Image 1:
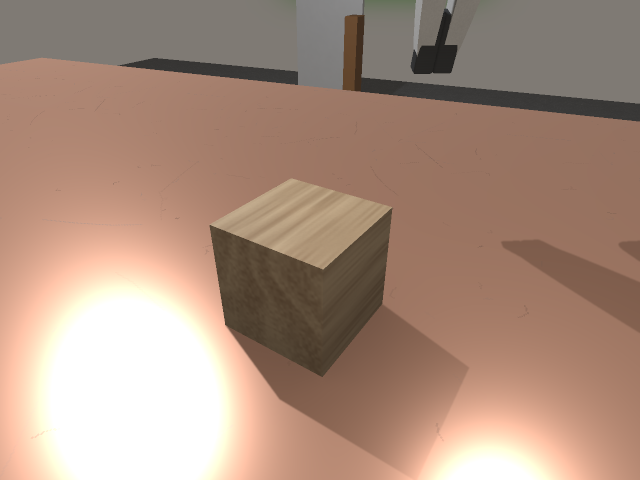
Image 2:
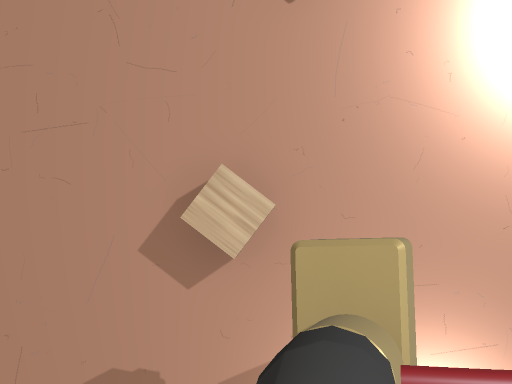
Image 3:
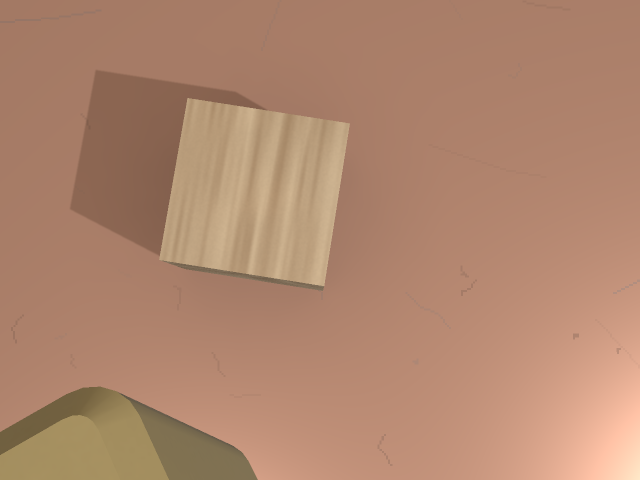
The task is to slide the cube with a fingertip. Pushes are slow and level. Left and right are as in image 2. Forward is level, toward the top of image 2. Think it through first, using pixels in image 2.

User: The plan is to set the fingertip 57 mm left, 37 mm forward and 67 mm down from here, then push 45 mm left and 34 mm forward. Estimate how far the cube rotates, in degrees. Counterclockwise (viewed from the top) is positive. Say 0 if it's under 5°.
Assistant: Center of mass: (229, 212)
Path: (293, 260) to (233, 214)
The line of the push goes through the center of mass.
That leaves almost no lever to turn it.
Answer: 0
